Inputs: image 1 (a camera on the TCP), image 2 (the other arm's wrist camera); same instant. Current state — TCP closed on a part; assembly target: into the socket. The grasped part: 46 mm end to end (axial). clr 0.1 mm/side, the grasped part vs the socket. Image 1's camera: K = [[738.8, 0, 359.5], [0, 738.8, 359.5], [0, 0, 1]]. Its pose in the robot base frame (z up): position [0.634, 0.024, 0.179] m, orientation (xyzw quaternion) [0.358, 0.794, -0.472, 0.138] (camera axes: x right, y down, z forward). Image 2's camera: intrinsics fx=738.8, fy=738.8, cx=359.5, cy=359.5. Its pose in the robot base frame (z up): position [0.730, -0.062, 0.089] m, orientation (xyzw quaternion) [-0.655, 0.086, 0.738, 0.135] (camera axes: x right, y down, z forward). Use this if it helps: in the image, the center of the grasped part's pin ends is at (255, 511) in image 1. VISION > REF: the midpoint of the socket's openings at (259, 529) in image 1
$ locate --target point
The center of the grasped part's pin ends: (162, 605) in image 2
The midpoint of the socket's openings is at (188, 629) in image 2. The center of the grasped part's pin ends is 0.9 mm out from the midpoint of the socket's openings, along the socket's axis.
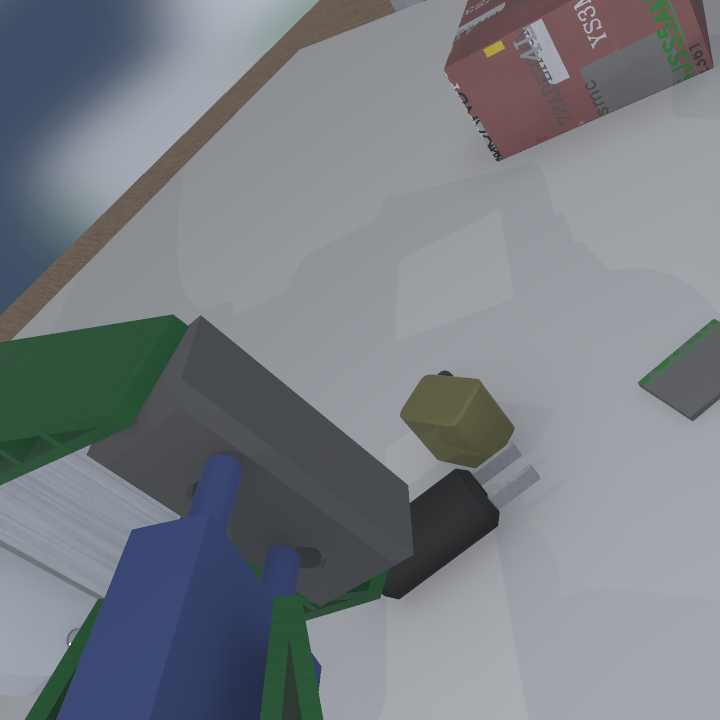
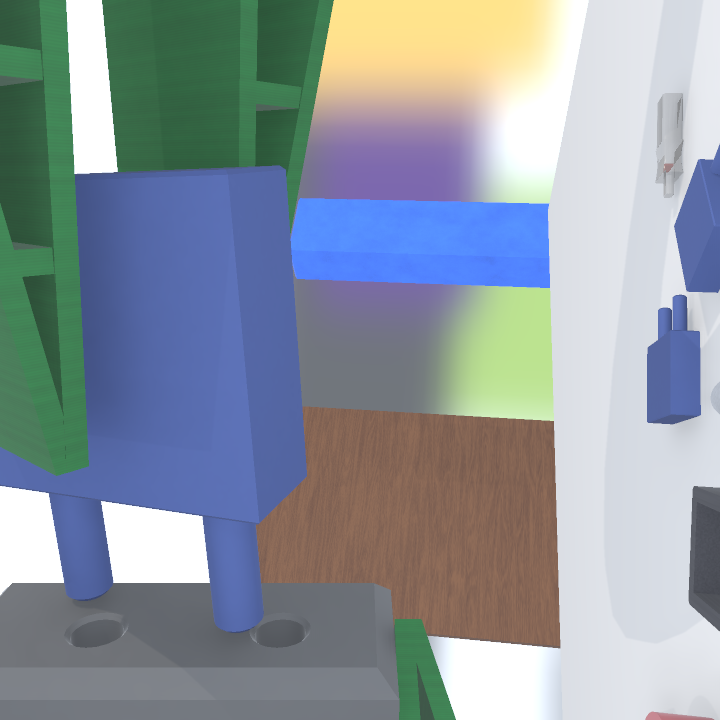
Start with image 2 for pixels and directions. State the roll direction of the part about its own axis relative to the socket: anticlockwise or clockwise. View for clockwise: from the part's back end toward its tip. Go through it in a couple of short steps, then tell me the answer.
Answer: Across its tip, its midline runs from (73, 587) to (260, 625)
Matched to the socket, that would run from (51, 609) to (272, 601)
So it's rolled about 21° clockwise
Answer: clockwise

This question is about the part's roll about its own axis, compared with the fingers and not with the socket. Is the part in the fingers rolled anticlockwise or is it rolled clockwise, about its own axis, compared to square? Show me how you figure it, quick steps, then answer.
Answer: Across its tip, its midline runs from (73, 587) to (260, 625)
Square in the fingers, that would run from (101, 569) to (235, 648)
So it's rolled about 19° anticlockwise
Answer: anticlockwise

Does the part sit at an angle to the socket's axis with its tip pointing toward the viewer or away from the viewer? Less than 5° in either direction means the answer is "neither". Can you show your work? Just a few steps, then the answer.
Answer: Tip at (162, 605)
30 mm back along its center line: (126, 340)
If it were straight, that would be at (144, 336)
The difference has a component of 2.3 px toward the viewer
At about 1.84 px/mm, that's 2.3 / 1.84 = 1.2 mm
Its back end leans asin(1.2 / 30) = 2° that way, so its tip points away from the viewer
Answer: neither

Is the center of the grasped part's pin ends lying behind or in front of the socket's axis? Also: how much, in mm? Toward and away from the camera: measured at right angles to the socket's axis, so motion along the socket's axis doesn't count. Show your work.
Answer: Image 2: tip at (162, 605), socket at (188, 629)
Image 1: tip at (255, 511), socket at (259, 529)
Let g be the gap along the axis, d the offset away from image 2's camera, and s the offset to the right in image 2
s ≈ -2.6 mm
In image 2 it looks 2.9 mm out along the axis: 0.85 g + 0.53 d + 0.01 s = 2.9
In image 1 it looks -2.3 mm out along the axis: 0.77 g - 0.59 d + 0.25 s = -2.3
Solving: g = 0.9 mm, d = 4.0 mm
Answer: behind, 4.0 mm
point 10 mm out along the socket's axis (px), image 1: (251, 586)
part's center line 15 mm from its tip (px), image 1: (234, 602)
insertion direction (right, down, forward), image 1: [-0.01, -0.60, 0.80]
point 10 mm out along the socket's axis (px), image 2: (183, 542)
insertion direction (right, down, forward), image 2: [0.00, 0.98, 0.22]
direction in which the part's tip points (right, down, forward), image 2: [0.04, 0.96, 0.27]
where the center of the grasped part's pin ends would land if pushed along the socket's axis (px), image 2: (162, 613)
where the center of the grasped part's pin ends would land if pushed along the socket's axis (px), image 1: (256, 506)

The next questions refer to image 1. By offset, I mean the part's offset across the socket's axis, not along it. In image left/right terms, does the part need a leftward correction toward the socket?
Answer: No
